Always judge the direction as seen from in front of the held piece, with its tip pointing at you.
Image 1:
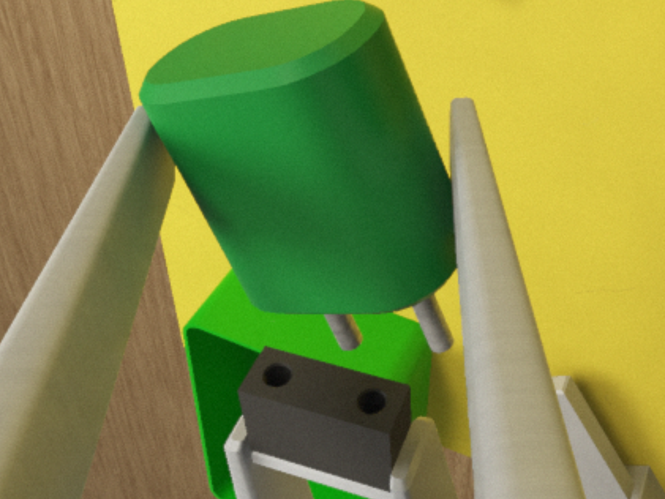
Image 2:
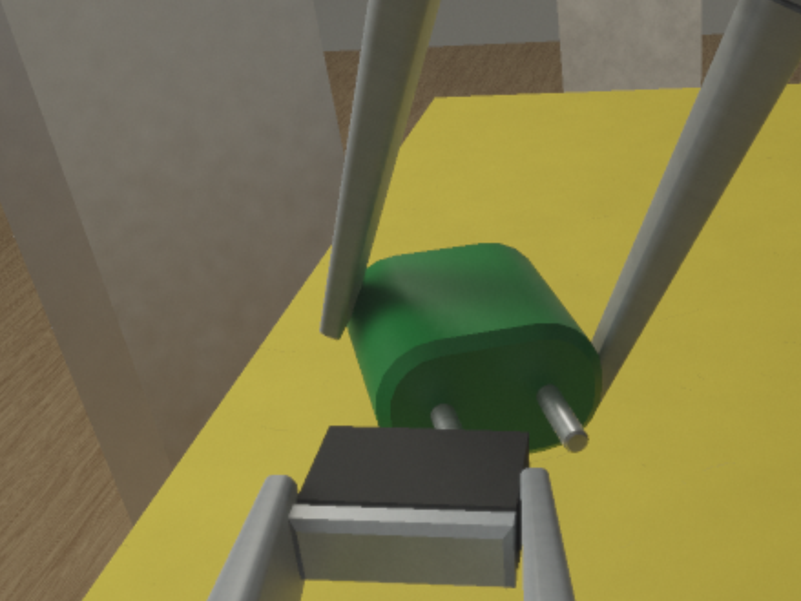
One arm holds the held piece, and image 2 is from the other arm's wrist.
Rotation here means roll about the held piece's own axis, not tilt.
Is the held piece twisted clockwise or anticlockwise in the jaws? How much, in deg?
24° anticlockwise
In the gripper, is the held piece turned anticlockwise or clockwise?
anticlockwise
